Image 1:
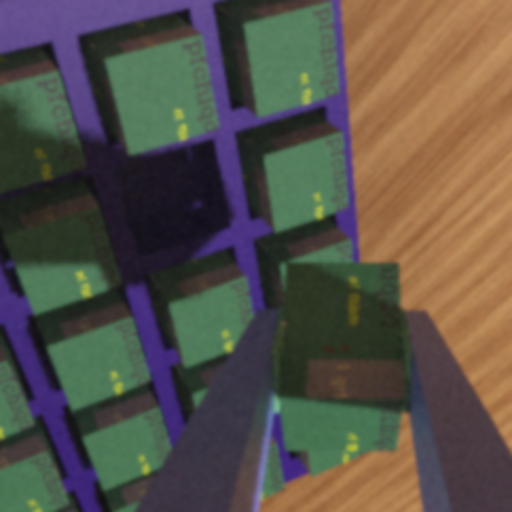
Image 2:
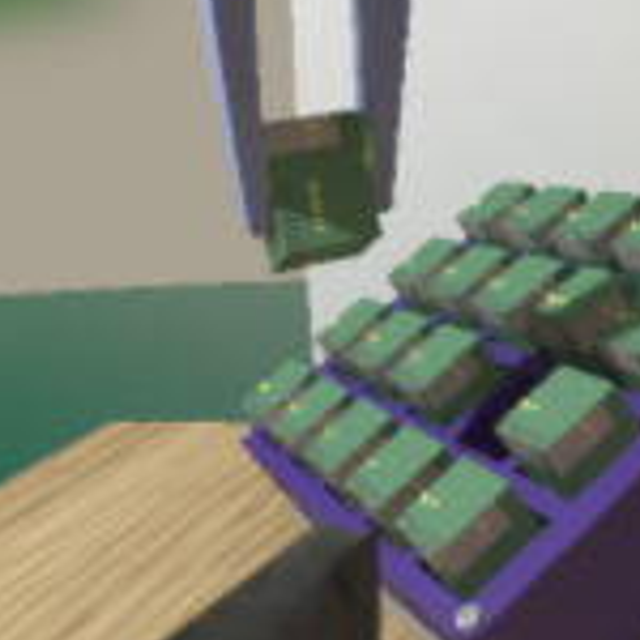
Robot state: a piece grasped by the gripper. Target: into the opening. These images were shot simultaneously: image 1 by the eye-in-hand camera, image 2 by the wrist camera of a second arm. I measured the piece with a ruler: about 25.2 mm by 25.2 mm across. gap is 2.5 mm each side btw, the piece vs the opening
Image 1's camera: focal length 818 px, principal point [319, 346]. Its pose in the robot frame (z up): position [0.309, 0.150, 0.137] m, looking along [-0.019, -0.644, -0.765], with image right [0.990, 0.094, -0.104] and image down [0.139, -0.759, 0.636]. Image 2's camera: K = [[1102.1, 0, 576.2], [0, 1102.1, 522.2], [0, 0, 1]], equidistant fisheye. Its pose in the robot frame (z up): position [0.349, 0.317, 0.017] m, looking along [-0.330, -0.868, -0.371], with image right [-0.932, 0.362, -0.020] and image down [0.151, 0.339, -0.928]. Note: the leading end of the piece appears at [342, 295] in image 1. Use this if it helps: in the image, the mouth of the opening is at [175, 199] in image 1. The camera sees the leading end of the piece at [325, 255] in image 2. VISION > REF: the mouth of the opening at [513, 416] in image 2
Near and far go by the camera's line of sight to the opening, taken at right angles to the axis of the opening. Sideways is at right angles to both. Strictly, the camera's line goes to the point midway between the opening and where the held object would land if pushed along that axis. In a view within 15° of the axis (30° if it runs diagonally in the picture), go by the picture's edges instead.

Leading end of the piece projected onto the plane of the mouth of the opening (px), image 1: [226, 175]
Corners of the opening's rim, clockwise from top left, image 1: [113, 167], [214, 137], [231, 227], [138, 258]
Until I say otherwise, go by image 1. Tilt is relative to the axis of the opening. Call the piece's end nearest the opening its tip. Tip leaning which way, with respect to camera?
Toward the camera.
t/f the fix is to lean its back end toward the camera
true
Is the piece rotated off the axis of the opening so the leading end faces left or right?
Right
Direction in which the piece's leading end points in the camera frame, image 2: [0.23, 0.97, 0.12]
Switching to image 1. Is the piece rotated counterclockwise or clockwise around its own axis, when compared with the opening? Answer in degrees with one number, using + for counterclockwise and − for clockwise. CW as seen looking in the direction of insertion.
0.0
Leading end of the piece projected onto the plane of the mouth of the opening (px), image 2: [475, 457]
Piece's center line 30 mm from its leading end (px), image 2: [301, 145]
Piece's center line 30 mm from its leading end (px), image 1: [341, 409]
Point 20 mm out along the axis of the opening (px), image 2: [477, 365]
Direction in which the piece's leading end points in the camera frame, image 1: [0.02, -0.85, 0.53]
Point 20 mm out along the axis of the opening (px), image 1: [198, 228]
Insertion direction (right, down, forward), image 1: [-0.45, -0.53, 0.72]
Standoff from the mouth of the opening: 74.2 mm
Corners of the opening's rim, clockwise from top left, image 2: [452, 438], [525, 372], [577, 393], [501, 465]
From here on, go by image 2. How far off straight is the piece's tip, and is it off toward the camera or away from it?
27.5°, toward the camera
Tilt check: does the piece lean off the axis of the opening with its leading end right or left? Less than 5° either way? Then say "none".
Left
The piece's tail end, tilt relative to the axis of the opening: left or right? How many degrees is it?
Right, 22.4°
